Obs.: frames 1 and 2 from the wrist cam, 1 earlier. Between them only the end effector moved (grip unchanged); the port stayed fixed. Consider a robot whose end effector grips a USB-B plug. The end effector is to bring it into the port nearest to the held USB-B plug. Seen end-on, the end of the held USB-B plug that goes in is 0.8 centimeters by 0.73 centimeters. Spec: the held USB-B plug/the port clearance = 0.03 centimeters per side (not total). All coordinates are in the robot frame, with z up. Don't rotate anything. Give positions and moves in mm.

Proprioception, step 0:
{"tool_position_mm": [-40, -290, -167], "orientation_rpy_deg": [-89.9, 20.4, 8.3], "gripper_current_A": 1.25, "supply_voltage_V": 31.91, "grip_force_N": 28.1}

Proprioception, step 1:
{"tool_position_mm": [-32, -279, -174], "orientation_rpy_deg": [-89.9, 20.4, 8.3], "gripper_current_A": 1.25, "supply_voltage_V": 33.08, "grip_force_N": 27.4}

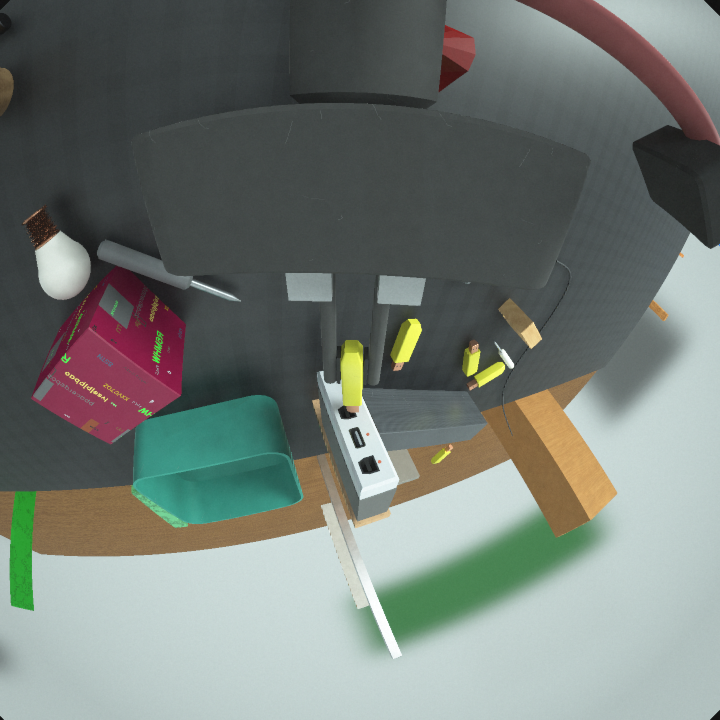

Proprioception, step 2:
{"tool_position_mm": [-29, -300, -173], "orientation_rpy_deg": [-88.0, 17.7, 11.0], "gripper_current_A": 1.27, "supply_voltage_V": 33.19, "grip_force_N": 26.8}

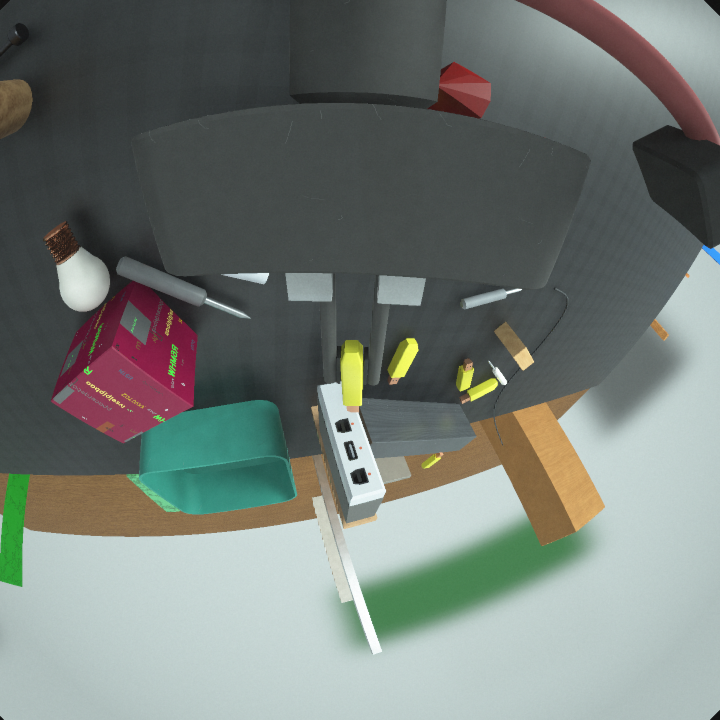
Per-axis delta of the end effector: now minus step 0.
[11, -10, -6]
